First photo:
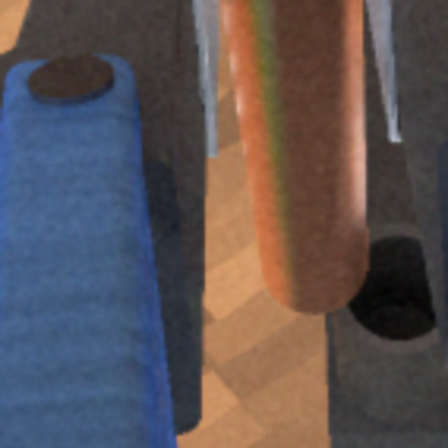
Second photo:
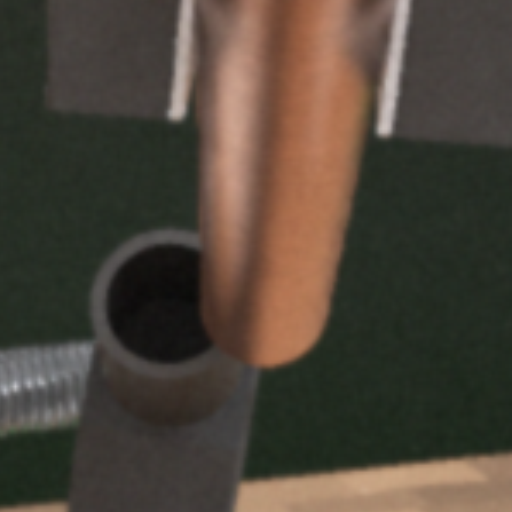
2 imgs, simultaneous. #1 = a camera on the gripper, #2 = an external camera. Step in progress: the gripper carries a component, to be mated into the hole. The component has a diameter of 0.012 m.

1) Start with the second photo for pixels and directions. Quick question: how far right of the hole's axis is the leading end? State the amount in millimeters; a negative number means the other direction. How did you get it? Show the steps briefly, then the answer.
Leading end at (264, 305), hole at (168, 303)
Gap along the axis ≈ 7.2 mm
Pushed straight in, it lands at (262, 322)
Its miss has a component of 93.7 px right
Scale that way ≈ 10.18 px/mm
Offset = 93.7 / 10.18 = 9.2 mm
=> 9.2
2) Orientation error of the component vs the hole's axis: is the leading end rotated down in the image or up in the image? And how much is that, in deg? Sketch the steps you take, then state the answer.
Leading end at (264, 305)
50 mm back along its center line: (280, 147)
If it were straight, that would be at (280, 147)
The difference has a component of 0.0 px down in the image
At about 12.84 px/mm, that's 0.0 / 12.84 = 0.0 mm
Its back end leans asin(0.0 / 50) = 0° that way
=> 0 deg
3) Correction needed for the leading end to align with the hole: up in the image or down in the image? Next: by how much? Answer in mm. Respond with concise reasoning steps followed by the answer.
Leading end at (264, 305), hole at (168, 303)
Gap along the axis ≈ 7.2 mm
Pushed straight in, it lands at (262, 322)
Its miss has a component of 23.6 px down in the image
Scale that way ≈ 9.72 px/mm
Offset = 23.6 / 9.72 = 2.4 mm
=> 2.4 mm up
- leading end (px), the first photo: (314, 262)
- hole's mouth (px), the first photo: (398, 287)
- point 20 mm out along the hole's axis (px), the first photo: (400, 219)
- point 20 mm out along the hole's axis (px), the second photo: (164, 251)
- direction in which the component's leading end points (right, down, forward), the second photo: [0.20, 0.14, 0.97]
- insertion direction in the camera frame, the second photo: [0.20, 0.14, 0.97]
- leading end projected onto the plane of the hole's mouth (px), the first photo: (315, 285)
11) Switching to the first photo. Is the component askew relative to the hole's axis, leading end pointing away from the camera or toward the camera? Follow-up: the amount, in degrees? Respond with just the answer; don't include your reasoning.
0 deg
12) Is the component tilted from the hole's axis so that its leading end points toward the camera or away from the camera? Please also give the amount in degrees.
0 deg
